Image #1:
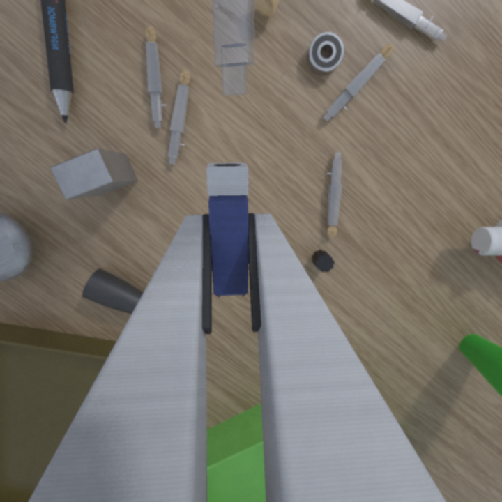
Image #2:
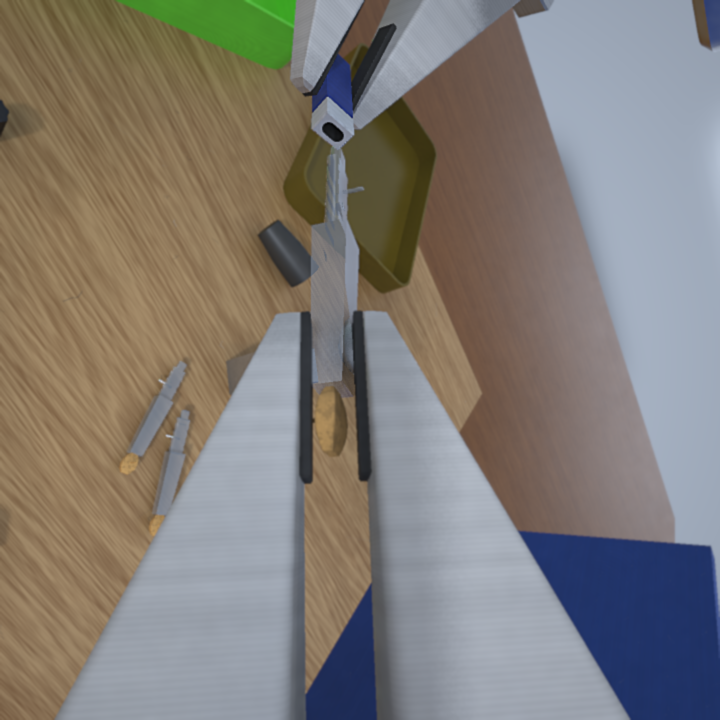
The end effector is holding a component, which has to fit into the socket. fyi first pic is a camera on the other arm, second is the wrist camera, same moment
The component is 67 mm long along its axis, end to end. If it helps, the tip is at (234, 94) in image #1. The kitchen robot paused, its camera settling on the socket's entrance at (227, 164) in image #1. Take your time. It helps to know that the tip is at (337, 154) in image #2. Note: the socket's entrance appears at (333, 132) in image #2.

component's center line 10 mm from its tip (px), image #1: (233, 31)
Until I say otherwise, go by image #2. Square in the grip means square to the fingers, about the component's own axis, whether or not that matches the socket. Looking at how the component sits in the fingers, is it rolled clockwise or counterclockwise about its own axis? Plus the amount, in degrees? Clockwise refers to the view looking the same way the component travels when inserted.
counterclockwise, 18 degrees
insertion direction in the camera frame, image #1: [0.00, 0.91, 0.42]
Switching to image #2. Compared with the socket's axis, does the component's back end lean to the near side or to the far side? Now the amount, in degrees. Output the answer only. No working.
far side, 2 degrees
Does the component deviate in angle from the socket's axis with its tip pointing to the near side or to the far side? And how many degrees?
near side, 2 degrees
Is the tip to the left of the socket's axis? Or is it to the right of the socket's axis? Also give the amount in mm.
right, 1.0 mm
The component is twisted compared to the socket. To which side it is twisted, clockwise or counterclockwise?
Clockwise
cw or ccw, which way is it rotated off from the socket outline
cw
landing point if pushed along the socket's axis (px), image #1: (236, 167)
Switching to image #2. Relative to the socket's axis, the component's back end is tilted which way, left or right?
left
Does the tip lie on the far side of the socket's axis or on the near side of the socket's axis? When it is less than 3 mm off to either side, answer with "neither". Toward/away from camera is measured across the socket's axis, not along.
near side
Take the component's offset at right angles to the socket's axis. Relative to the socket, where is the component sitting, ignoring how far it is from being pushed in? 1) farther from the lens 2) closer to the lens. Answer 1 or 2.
2
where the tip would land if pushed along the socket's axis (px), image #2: (336, 117)
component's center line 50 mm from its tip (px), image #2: (333, 354)
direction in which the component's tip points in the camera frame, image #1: [0.00, 0.93, 0.37]
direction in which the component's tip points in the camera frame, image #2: [-0.01, -0.89, 0.46]
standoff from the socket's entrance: 13.5 mm
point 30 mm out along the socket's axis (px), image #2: (335, 220)
